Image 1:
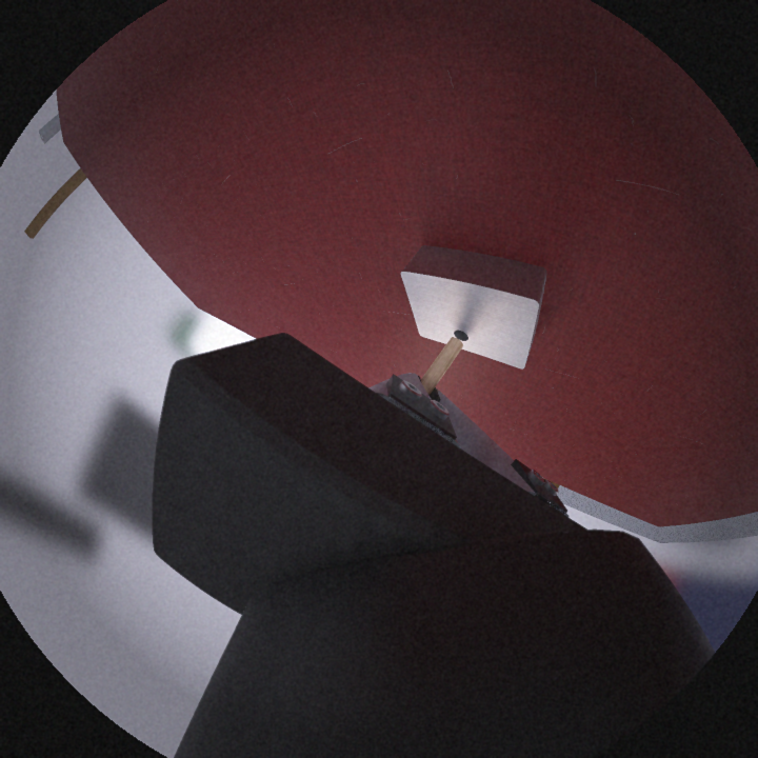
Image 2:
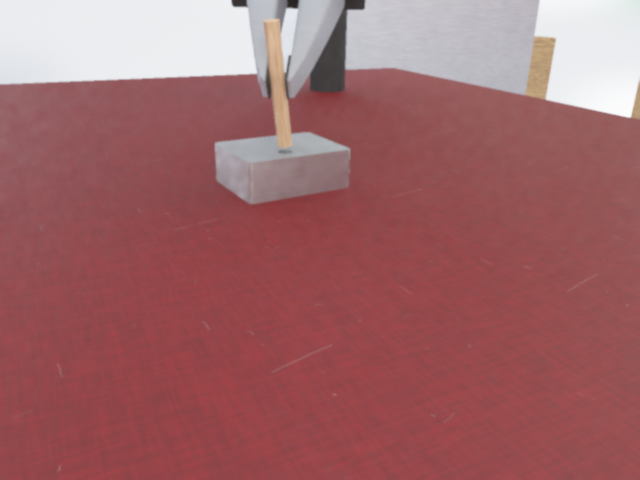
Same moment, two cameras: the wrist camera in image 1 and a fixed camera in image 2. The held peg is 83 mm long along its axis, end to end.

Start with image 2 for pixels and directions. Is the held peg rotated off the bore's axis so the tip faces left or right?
right
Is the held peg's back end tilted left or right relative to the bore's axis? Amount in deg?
6° left
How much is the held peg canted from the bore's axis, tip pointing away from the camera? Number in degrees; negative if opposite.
8
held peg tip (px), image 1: (457, 342)
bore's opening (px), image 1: (461, 335)
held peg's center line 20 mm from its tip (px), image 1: (440, 365)
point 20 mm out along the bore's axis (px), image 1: (449, 358)
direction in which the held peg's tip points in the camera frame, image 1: [0.61, -0.78, 0.15]
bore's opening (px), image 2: (285, 151)
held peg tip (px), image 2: (285, 145)
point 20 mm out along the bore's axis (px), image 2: (285, 123)
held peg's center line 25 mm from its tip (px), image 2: (281, 110)
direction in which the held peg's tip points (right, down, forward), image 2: [0.07, 0.85, 0.53]
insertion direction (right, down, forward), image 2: [-0.02, 0.92, 0.39]
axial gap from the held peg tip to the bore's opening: 5.2 mm
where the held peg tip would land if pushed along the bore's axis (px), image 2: (285, 152)
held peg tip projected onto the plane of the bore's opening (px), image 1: (460, 336)
